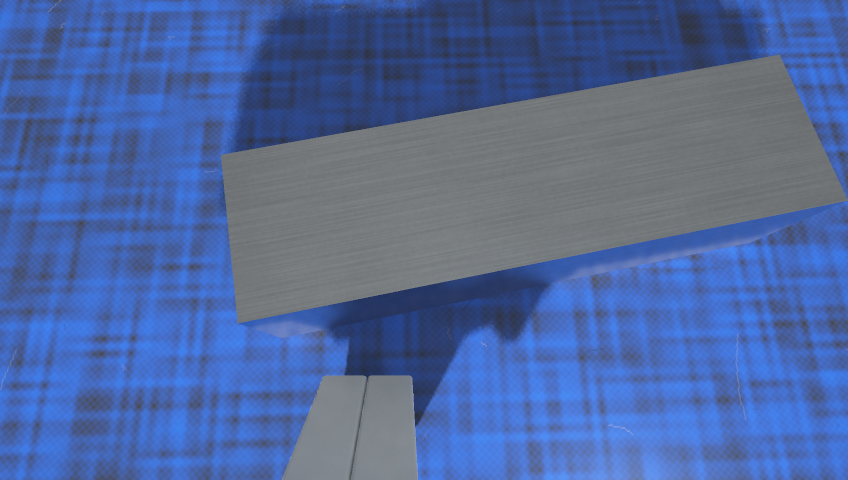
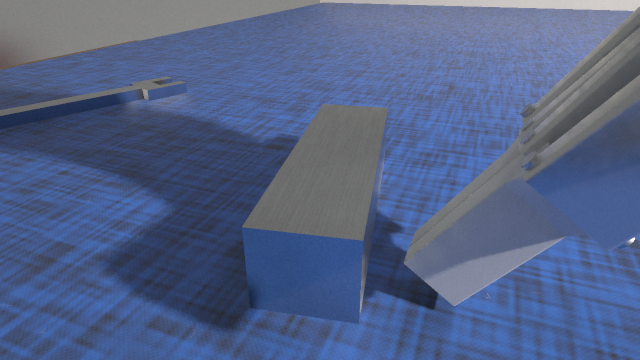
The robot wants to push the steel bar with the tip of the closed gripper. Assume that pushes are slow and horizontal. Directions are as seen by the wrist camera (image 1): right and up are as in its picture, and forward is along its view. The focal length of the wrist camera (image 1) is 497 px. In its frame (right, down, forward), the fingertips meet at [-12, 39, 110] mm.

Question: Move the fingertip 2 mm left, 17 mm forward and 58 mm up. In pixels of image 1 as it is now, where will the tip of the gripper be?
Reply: [367, 167]

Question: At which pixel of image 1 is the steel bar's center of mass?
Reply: [517, 204]

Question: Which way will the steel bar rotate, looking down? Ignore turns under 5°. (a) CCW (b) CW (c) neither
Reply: b

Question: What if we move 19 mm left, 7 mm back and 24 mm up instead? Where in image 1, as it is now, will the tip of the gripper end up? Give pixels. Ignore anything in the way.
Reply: [275, 314]
